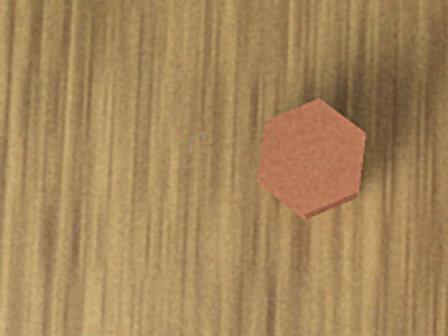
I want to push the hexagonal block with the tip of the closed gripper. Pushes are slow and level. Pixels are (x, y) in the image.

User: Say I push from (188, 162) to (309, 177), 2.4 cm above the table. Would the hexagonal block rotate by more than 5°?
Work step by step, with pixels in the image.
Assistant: In the image, it goes mostly right.
The center of mass is at (312, 160).
The push's line passes below the center of mass.
Pushing right, below the center of mass, turns it counterclockwise.
Answer: Yes
